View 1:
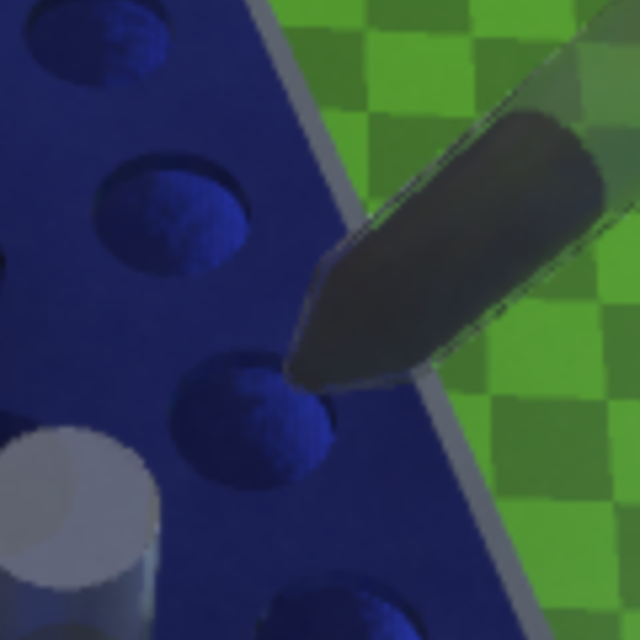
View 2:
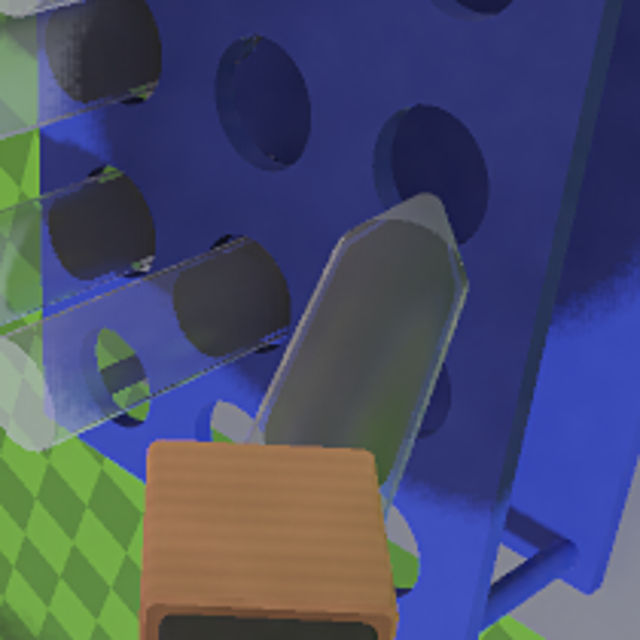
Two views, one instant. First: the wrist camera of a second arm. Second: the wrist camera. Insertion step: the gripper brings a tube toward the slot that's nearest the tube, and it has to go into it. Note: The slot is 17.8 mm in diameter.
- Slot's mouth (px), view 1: (251, 418)
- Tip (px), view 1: (298, 379)
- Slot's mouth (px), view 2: (428, 178)

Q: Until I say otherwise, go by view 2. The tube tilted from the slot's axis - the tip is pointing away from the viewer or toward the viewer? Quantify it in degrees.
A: 16 degrees away

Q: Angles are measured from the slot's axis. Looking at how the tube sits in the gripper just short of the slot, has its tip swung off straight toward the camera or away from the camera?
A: Its tip has swung 16° away from the camera.
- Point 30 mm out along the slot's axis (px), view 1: (270, 248)
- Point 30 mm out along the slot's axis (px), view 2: (253, 252)
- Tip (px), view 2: (427, 207)
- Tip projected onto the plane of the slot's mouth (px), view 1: (293, 409)

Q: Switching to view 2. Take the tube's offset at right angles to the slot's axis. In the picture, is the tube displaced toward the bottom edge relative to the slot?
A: Yes

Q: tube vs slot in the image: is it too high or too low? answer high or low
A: low
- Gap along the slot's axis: 5.9 mm

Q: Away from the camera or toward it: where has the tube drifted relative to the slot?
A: Toward it
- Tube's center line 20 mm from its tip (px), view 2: (384, 311)
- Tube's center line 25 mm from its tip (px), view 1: (440, 261)

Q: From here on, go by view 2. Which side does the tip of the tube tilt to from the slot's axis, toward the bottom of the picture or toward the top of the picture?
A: Up
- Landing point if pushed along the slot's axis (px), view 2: (458, 193)
